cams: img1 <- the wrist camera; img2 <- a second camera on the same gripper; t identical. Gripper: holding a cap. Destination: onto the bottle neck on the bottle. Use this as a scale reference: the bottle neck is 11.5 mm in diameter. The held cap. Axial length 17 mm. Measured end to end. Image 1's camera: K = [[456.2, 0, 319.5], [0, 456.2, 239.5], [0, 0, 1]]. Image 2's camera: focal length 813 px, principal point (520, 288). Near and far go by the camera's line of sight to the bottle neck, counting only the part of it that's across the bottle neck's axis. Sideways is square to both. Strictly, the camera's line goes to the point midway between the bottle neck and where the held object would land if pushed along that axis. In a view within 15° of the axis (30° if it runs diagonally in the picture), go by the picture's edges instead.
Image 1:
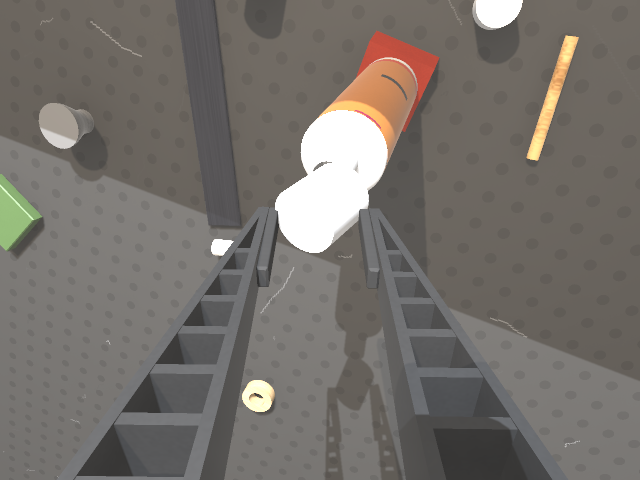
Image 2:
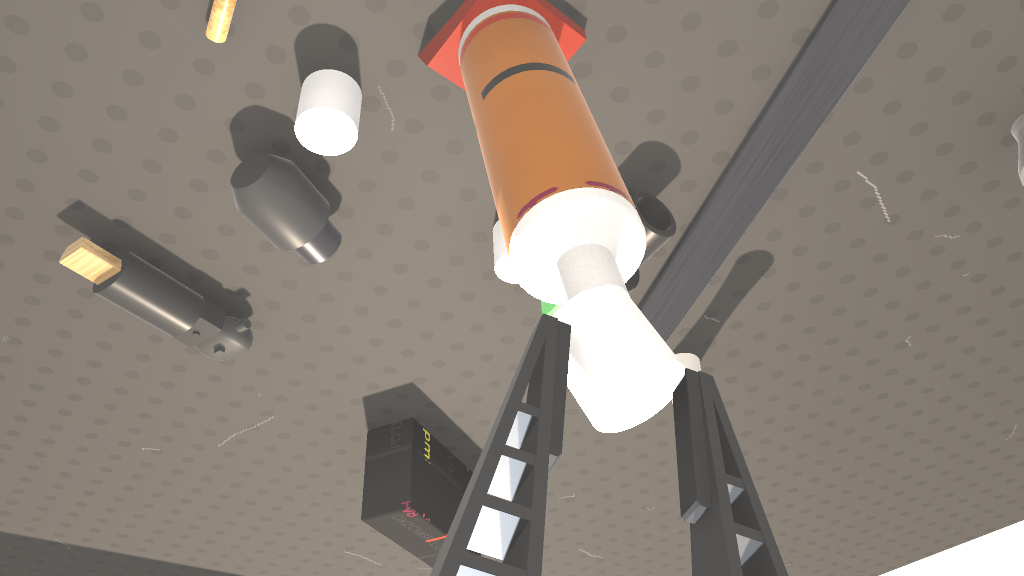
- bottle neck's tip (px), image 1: (328, 177)
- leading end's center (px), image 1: (340, 192)
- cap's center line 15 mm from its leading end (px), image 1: (308, 217)
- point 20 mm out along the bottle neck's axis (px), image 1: (305, 211)
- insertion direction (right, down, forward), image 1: [0.28, -0.51, 0.81]
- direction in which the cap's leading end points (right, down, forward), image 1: [0.55, -0.47, 0.69]
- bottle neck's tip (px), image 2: (599, 309)
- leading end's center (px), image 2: (585, 322)
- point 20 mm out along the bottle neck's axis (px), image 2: (630, 395)
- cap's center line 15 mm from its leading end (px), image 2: (632, 387)
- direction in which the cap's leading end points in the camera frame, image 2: [-0.44, -0.66, 0.61]
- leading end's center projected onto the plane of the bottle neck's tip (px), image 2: (577, 299)
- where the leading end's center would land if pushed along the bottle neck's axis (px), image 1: (345, 184)

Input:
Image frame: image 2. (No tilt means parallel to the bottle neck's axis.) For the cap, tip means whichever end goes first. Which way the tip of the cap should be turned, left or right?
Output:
It should be turned to the right.

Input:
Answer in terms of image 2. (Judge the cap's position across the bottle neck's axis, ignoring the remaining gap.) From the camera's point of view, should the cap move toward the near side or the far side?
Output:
Toward the far side.

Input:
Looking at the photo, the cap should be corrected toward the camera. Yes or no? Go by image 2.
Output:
No

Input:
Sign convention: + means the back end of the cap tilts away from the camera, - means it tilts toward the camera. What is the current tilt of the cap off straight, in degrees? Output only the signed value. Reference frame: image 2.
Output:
+9

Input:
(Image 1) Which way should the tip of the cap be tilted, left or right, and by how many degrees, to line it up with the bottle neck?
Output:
Left, 14 degrees
